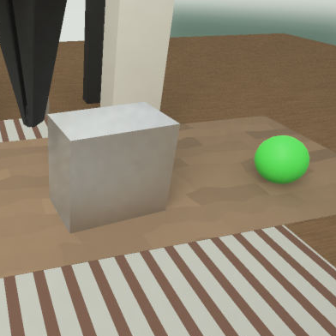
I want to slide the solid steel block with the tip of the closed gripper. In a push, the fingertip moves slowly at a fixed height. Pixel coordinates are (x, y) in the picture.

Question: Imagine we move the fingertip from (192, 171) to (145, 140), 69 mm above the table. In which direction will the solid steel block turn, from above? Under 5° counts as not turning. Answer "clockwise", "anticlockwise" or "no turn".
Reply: anticlockwise
